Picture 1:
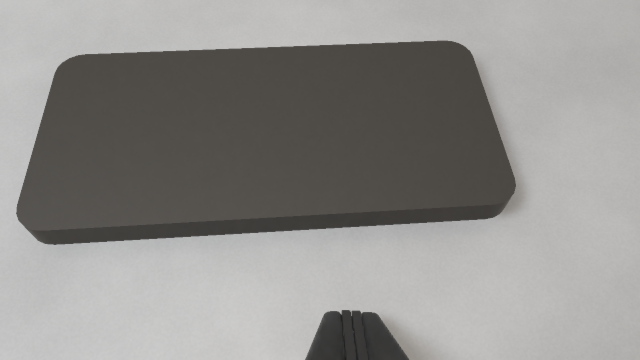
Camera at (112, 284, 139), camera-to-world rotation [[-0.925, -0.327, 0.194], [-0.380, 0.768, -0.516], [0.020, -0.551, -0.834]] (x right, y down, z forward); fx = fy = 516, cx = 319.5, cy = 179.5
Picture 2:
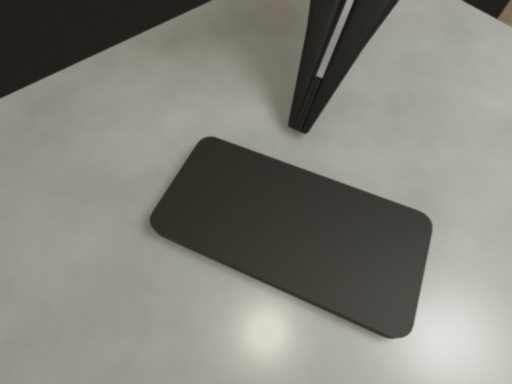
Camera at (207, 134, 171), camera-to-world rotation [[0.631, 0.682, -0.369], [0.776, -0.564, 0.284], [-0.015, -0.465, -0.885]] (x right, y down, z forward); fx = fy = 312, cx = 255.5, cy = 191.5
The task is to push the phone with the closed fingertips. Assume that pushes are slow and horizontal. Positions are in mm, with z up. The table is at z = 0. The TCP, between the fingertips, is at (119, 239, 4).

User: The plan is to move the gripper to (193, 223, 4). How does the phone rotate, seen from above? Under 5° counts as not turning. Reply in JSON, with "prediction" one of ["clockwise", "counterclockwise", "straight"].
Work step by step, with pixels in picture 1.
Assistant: The push goes from (350, 319) to (143, 181).
In picture 1, it goes mostly left.
The center of mass is at (271, 131).
The push's line passes below the center of mass.
Pushing left, below the center of mass, turns it clockwise.
Answer: {"prediction": "clockwise"}

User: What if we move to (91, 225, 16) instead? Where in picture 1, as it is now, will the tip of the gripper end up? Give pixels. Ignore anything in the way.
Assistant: (477, 296)

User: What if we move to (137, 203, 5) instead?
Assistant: (336, 191)

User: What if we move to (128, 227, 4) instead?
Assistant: (332, 267)

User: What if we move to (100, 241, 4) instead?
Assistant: (415, 355)

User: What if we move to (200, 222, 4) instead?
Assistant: (122, 172)
